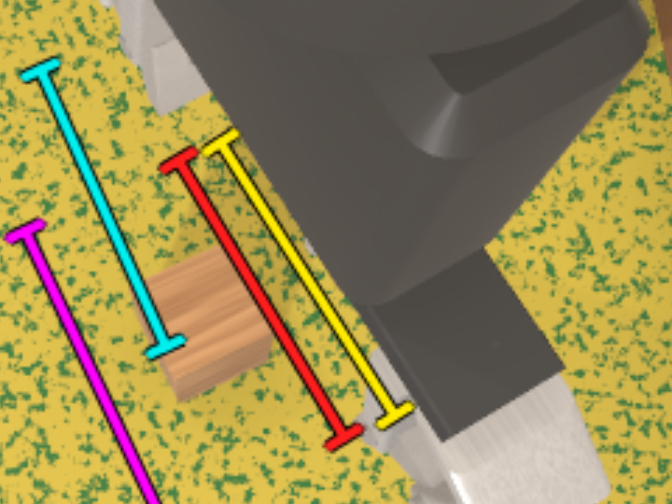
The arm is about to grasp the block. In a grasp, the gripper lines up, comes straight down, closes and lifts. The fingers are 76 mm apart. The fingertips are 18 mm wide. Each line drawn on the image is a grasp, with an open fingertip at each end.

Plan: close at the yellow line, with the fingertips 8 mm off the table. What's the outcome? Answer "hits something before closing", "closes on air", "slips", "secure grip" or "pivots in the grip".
closes on air
